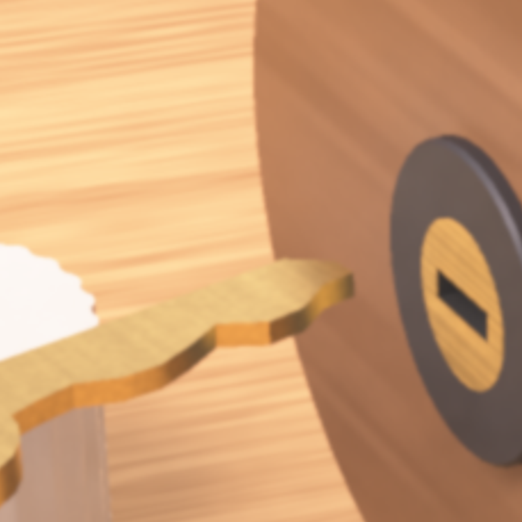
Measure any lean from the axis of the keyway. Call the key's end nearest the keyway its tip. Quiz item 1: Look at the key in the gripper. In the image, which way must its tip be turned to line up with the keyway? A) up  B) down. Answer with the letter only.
B
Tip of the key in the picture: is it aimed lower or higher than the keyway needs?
higher
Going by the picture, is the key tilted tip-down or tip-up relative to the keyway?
tip-up
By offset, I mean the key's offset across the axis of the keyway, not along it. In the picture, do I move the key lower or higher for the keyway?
Move it lower in the picture.
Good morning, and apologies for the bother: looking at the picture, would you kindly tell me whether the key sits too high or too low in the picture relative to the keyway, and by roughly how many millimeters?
Too high, by 4.2 mm
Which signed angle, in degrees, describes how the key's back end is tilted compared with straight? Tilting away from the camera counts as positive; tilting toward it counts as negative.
-8°
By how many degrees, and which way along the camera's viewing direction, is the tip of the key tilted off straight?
8° away from the camera
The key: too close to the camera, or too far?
Too close
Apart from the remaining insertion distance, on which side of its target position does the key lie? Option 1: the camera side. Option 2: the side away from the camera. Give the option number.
1
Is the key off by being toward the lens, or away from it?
Toward the lens, 2.7 mm.
